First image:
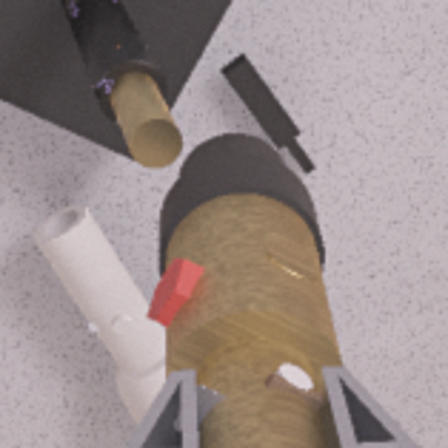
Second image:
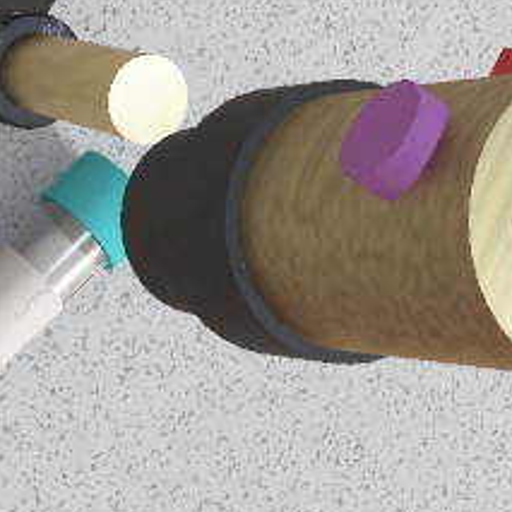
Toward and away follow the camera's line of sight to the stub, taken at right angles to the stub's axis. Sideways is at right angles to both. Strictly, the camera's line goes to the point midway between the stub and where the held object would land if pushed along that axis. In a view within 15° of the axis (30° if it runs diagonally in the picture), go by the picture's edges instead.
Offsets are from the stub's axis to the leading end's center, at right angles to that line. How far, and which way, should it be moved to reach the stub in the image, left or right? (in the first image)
8.7 mm left
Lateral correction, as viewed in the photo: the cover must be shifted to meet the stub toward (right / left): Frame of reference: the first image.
Left
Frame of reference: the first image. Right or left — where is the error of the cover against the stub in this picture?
Right
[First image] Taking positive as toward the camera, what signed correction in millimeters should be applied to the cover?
+6.1 mm
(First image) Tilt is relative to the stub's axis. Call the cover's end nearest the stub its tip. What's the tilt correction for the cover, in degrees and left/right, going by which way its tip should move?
10° left
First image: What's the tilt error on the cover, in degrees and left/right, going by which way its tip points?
10° right
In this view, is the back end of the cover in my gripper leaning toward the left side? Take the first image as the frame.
Yes
